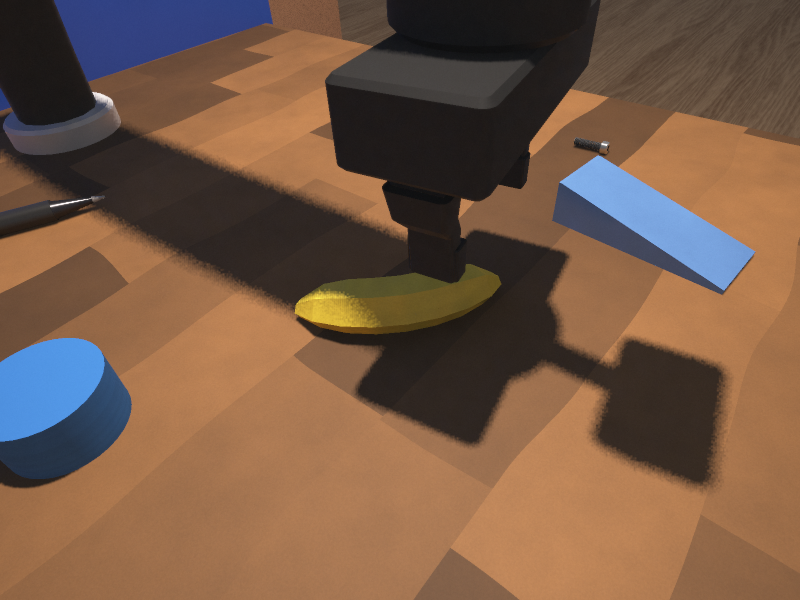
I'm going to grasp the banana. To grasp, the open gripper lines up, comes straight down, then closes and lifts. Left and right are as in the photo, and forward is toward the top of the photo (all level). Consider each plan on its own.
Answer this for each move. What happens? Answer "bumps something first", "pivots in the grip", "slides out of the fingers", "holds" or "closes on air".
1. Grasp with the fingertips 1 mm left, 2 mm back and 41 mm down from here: slides out of the fingers
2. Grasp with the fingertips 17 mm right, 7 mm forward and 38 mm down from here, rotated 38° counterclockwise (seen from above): slides out of the fingers
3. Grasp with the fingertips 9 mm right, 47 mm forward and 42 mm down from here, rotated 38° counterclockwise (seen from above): bumps something first
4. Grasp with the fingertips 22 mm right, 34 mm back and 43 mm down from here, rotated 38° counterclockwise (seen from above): bumps something first
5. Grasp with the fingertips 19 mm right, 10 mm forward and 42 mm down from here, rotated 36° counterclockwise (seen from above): slides out of the fingers
